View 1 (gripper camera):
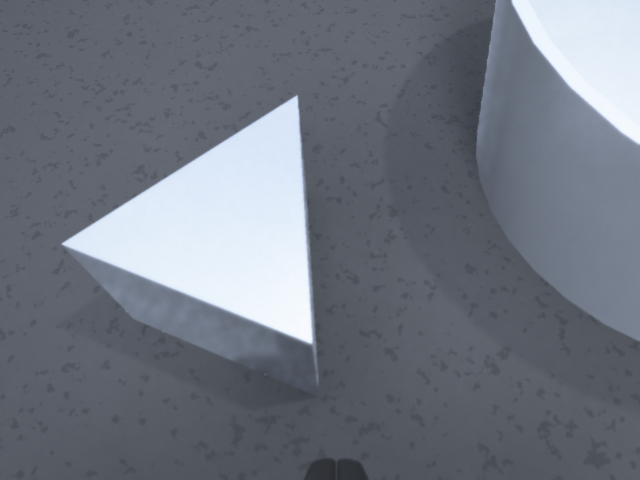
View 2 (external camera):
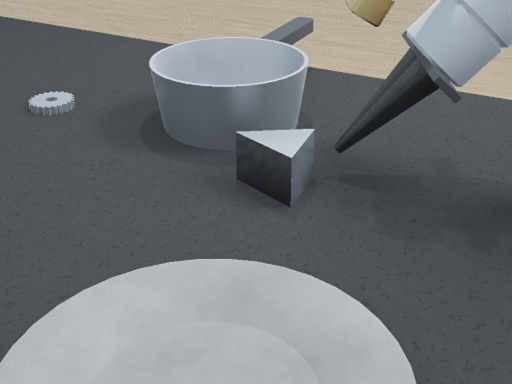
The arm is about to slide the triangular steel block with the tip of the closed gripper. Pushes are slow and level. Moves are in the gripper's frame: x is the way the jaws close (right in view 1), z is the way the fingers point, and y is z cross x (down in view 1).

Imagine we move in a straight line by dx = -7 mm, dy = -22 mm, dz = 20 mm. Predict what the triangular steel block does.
It slides, and turns counterclockwise by about 10° (seen from above).
